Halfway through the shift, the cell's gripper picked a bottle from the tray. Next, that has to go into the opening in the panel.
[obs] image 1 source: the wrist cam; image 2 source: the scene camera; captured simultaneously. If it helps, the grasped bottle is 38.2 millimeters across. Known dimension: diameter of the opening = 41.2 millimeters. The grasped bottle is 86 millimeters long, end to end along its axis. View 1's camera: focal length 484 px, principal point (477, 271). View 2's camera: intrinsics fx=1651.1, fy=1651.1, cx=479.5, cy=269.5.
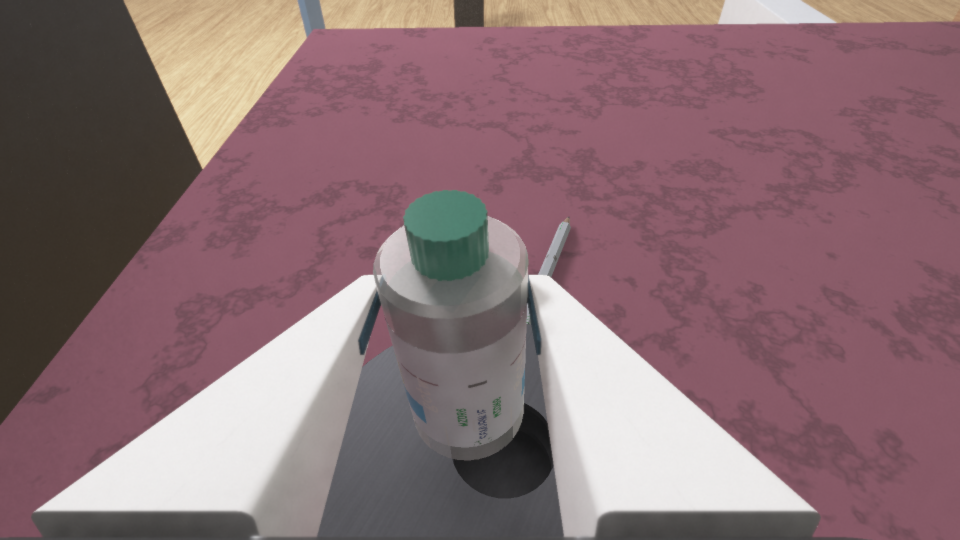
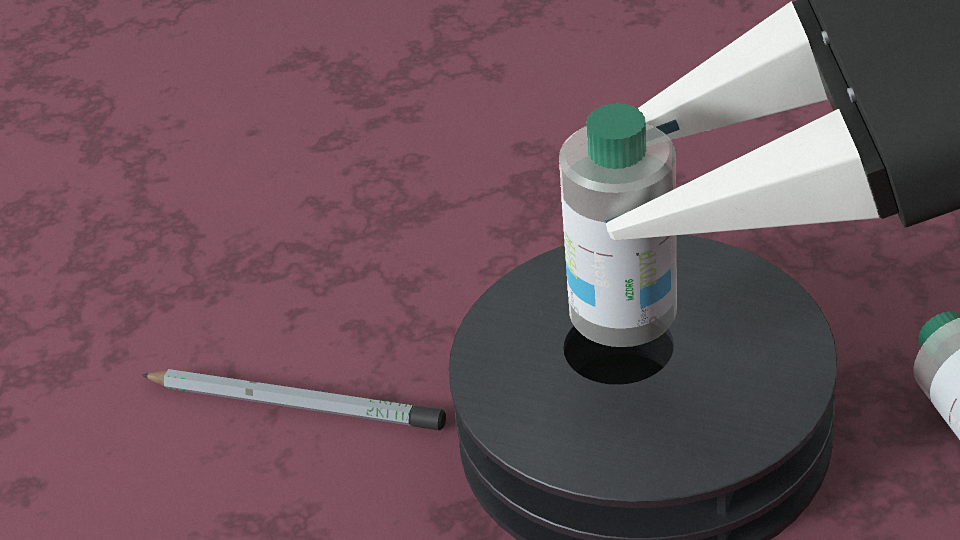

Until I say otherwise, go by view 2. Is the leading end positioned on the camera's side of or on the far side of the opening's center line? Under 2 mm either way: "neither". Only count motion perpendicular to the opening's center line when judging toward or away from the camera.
Camera's side

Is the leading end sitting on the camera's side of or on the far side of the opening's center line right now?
Camera's side

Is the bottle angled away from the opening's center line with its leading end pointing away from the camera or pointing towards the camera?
Away

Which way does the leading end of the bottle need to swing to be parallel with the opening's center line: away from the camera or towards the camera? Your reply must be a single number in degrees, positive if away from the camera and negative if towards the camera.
-2
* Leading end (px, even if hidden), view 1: (468, 409)
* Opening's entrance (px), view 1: (503, 444)
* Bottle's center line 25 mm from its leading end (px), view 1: (463, 368)
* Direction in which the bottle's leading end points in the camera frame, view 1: [0.05, 0.72, 0.70]
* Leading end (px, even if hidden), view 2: (622, 312)
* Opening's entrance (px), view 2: (618, 345)
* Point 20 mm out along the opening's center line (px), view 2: (616, 306)
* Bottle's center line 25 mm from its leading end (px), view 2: (621, 261)
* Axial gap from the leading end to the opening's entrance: 28 mm
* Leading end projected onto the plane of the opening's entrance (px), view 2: (626, 368)
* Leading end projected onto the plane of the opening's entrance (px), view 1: (470, 447)

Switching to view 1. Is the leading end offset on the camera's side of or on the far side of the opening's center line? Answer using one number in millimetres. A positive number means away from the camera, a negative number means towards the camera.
-1
